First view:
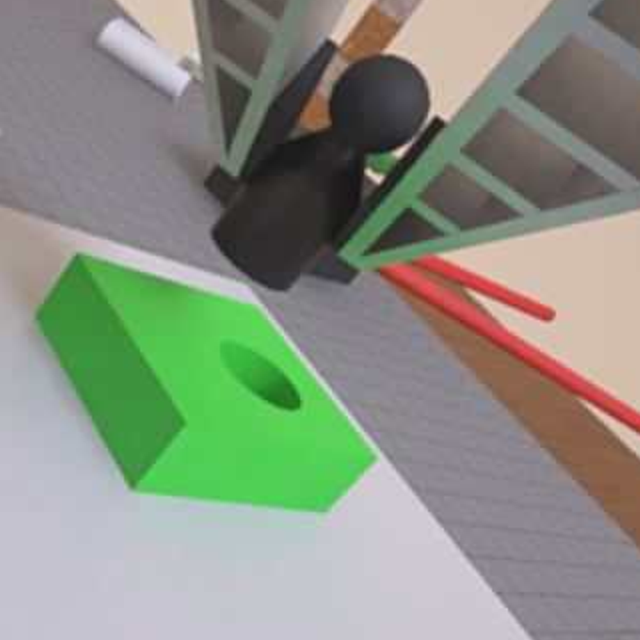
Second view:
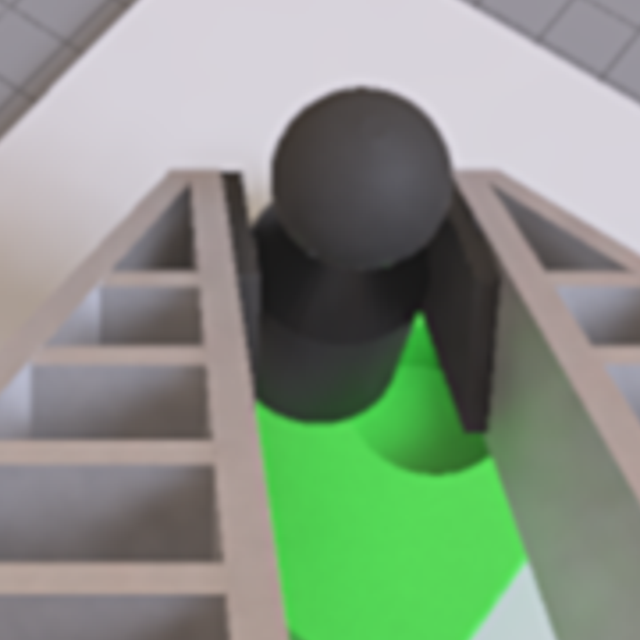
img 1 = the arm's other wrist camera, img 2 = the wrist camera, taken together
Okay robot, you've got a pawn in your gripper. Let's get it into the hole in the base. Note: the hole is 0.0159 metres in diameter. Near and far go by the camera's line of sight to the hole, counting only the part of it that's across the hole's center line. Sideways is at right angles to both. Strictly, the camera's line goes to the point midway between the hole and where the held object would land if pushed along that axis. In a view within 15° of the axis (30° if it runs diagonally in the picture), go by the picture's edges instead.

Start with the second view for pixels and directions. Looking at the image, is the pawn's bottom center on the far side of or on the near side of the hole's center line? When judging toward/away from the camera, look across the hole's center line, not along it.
Near side
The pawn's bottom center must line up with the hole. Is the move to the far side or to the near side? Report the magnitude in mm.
5.3 mm to the far side
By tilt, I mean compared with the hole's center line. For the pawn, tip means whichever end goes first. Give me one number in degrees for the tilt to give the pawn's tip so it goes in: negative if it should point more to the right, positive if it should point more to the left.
-2°
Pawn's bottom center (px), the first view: (248, 260)
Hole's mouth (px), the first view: (260, 375)
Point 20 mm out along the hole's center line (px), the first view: (341, 277)
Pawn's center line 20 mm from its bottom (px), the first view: (336, 154)
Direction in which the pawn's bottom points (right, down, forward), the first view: [-0.54, 0.70, 0.46]
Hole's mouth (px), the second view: (429, 398)
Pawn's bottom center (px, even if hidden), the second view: (313, 349)
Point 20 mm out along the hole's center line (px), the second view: (462, 299)
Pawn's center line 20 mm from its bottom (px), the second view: (344, 235)
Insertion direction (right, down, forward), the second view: [0.00, 0.50, 0.87]
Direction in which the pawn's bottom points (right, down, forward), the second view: [-0.04, 0.49, 0.87]
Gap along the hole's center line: 14.0 mm
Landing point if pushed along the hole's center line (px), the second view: (300, 415)
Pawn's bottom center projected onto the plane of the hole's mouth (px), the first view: (195, 329)
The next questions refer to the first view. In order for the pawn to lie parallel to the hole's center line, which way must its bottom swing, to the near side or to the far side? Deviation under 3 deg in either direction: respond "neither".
neither
